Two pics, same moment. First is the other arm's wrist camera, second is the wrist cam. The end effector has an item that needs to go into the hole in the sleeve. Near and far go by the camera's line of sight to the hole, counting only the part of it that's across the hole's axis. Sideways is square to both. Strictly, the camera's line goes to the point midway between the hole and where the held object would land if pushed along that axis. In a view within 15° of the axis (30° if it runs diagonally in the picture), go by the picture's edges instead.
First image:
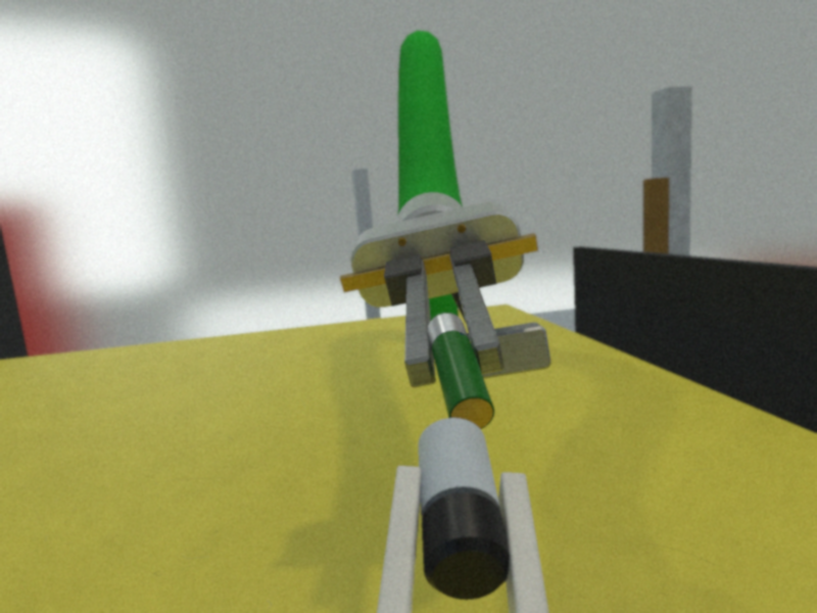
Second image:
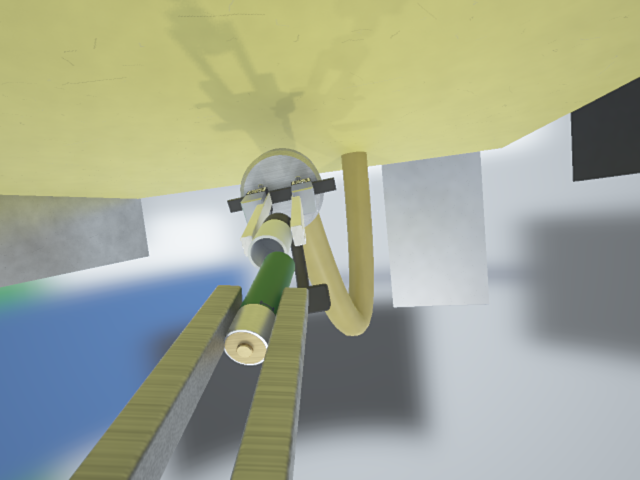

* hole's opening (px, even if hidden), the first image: (451, 445)
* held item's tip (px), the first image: (472, 415)
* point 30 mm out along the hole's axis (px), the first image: (444, 385)
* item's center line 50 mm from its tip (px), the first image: (445, 328)
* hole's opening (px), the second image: (267, 254)
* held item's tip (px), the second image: (279, 265)
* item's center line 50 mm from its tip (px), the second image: (245, 348)
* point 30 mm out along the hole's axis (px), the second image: (254, 284)
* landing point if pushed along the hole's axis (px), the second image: (282, 255)
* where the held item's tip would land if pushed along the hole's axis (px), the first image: (476, 440)
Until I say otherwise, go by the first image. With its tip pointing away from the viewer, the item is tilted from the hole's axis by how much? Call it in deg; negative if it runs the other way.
5
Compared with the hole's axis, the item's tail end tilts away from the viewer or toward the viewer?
toward
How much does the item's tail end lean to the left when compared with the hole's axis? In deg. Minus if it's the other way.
4
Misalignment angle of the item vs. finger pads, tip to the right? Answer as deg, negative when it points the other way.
4
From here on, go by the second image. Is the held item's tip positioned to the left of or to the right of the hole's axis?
right
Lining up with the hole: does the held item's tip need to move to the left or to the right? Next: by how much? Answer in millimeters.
left, 7.0 mm
